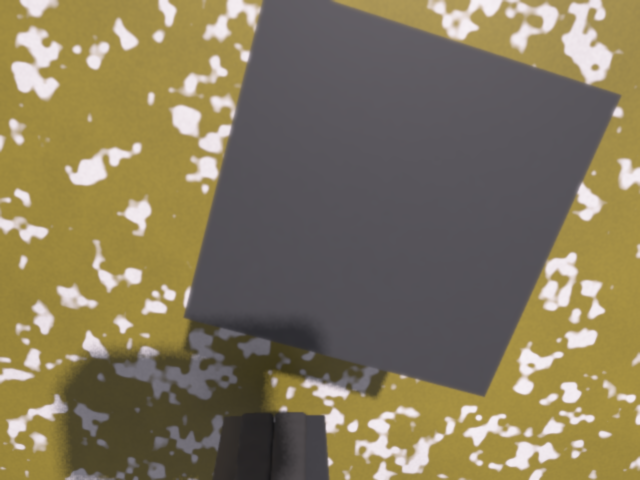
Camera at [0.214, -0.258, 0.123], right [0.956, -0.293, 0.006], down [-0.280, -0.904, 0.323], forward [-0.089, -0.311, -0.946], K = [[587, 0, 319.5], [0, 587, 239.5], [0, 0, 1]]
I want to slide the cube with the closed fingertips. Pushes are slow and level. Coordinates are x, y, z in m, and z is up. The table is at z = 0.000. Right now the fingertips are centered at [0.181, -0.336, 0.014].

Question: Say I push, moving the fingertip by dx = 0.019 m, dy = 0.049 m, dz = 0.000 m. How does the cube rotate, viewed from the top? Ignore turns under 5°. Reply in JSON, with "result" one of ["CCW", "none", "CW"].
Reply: {"result": "CW"}

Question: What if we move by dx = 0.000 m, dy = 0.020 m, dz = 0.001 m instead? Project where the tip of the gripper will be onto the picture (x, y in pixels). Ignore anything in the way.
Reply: [246, 371]
